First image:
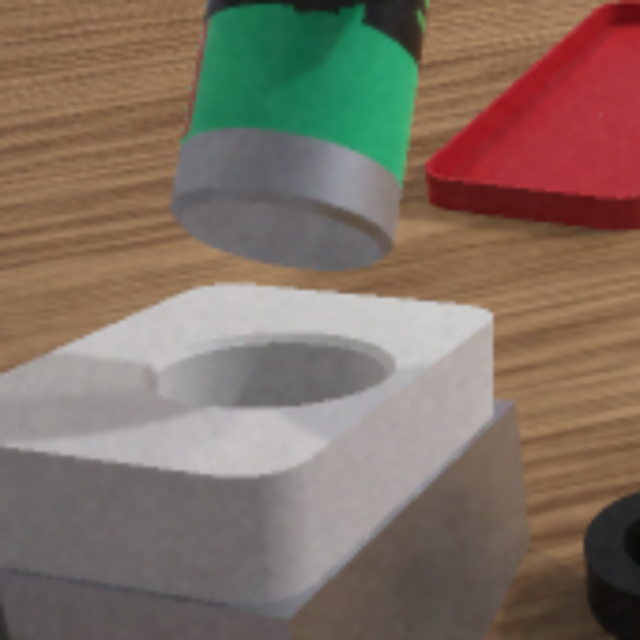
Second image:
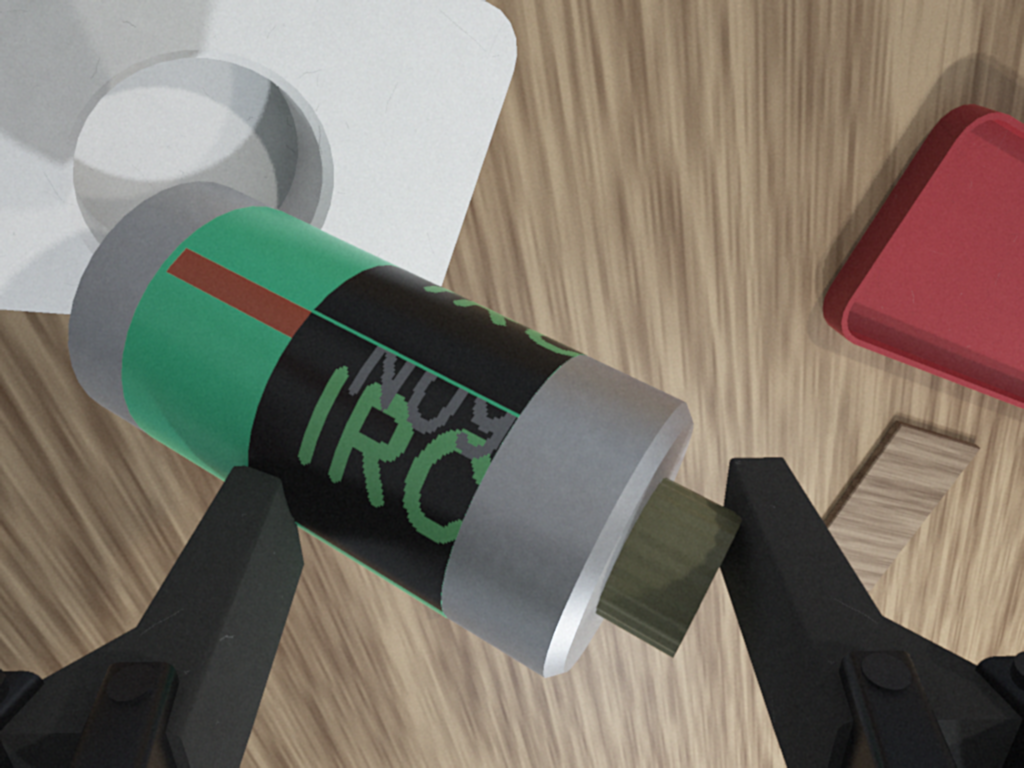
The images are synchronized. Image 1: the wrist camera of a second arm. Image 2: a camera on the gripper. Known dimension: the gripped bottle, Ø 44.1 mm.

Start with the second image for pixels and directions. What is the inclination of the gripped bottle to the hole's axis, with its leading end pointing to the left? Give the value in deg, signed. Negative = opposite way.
27

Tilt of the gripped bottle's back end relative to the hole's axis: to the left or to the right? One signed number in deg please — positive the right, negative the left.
27

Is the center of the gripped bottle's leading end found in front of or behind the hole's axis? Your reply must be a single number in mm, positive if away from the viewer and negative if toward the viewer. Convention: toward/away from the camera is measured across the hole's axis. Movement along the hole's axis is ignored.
2

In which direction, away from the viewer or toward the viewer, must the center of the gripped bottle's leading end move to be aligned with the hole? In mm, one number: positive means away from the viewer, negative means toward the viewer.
-2

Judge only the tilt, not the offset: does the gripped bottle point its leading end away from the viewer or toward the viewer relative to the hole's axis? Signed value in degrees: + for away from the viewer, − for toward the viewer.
-17

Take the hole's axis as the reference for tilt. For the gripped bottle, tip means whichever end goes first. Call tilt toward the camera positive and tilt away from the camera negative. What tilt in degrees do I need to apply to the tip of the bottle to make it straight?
-17°
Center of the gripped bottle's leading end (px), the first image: (281, 238)
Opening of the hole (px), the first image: (270, 367)
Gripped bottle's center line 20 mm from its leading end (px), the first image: (296, 144)
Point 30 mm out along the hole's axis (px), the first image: (262, 230)
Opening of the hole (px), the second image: (209, 185)
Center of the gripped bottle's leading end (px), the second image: (171, 297)
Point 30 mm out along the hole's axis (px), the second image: (247, 246)
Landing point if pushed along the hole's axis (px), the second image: (139, 225)
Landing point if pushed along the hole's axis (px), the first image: (289, 389)
